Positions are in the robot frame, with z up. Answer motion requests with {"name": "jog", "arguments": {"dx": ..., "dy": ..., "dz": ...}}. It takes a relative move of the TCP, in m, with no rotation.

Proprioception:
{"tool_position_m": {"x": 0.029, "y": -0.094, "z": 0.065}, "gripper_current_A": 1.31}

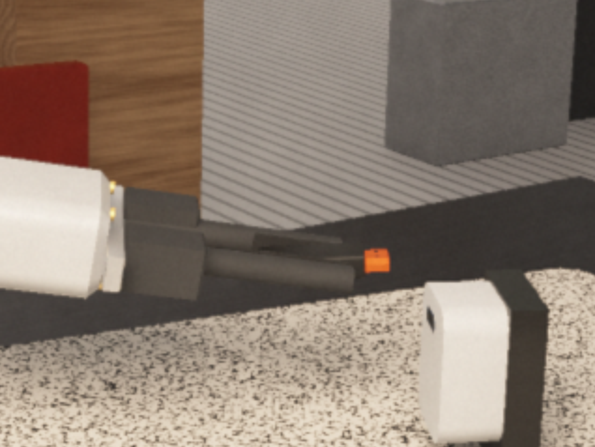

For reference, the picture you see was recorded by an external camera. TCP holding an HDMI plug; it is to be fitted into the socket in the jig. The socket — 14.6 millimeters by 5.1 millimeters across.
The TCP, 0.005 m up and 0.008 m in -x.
{"name": "jog", "arguments": {"dx": -0.008, "dy": 0.000, "dz": 0.005}}
